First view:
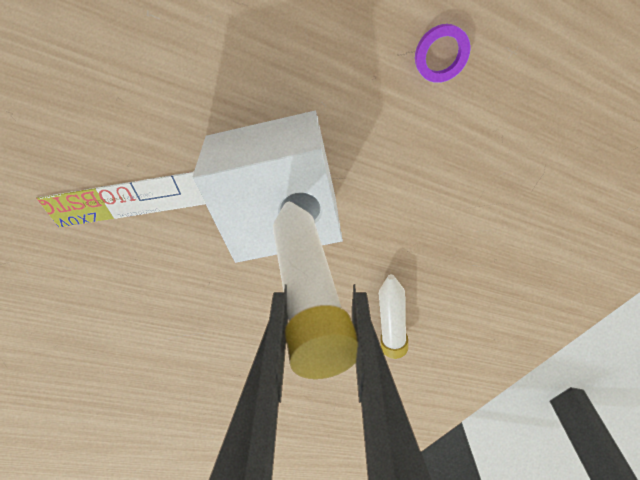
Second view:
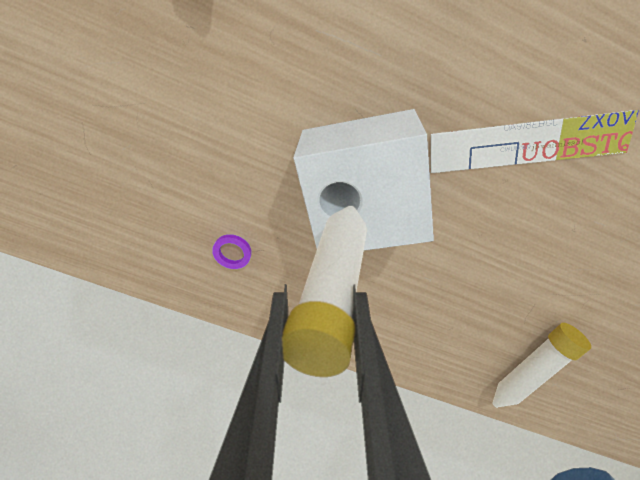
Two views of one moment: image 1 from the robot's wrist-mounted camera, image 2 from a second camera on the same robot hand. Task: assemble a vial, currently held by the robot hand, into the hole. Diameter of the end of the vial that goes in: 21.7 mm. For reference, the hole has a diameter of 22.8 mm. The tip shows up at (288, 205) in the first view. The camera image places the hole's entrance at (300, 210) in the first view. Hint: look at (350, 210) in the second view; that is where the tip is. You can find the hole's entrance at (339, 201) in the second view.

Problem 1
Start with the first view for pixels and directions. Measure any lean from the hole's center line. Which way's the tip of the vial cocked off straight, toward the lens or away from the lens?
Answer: Away

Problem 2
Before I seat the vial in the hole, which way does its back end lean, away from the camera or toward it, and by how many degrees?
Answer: Toward the camera, by 3 degrees.

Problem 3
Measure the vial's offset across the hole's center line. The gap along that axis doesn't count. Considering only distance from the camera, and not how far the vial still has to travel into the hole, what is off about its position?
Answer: It is too close to the camera

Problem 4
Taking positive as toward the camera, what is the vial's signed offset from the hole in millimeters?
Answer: +4.3 mm

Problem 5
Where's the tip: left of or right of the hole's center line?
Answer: left

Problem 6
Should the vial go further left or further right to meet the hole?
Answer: right

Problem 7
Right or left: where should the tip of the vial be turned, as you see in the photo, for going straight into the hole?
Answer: right

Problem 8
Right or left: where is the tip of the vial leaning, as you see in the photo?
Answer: left

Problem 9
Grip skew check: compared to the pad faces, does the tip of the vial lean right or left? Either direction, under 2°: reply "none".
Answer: left
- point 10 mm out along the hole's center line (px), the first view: (301, 221)
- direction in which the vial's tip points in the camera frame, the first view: [-0.19, -0.61, 0.77]
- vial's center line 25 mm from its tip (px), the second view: (344, 235)
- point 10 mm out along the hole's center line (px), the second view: (339, 210)
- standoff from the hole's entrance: 1.0 mm
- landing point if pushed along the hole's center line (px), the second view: (350, 209)
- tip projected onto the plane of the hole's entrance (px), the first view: (288, 204)

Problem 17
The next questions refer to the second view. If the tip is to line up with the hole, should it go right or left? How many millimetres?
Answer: 6.3 mm left

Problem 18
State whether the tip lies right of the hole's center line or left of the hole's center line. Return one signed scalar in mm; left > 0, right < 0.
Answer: -6.3

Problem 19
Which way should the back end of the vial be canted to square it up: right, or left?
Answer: It should be canted right.

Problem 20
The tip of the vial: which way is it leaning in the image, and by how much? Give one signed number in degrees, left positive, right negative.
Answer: -7°

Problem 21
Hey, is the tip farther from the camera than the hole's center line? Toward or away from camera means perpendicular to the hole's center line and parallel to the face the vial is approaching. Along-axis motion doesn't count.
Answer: yes

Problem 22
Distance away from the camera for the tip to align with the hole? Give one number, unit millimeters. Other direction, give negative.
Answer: -4.5
